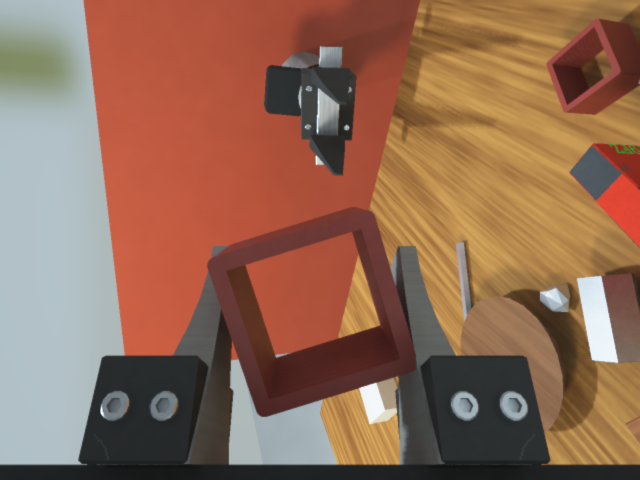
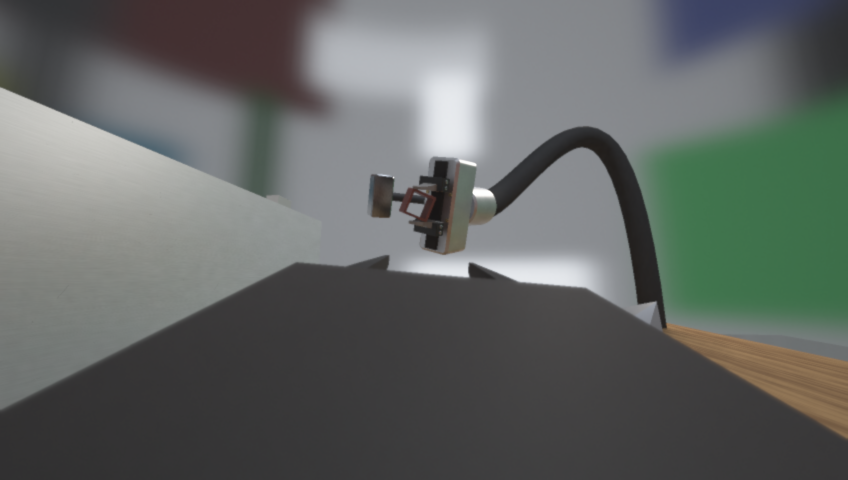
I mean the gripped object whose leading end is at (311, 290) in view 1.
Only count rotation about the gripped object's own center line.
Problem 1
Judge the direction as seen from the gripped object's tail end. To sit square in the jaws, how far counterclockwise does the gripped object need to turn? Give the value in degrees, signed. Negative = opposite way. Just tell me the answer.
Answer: -17
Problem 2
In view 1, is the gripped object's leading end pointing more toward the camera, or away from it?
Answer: Away
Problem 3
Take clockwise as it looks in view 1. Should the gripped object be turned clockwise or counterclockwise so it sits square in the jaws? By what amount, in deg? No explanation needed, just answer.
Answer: Clockwise, 17°
